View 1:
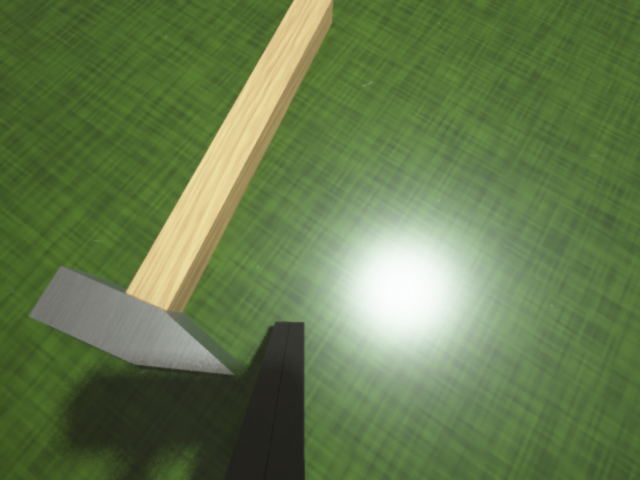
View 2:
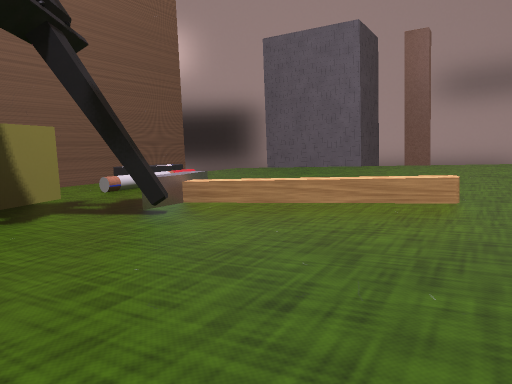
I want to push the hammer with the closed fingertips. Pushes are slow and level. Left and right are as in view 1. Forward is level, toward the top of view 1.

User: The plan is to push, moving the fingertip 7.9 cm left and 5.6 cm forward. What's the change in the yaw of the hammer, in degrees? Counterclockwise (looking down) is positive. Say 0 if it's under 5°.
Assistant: 53

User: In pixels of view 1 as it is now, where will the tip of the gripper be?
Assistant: (125, 207)
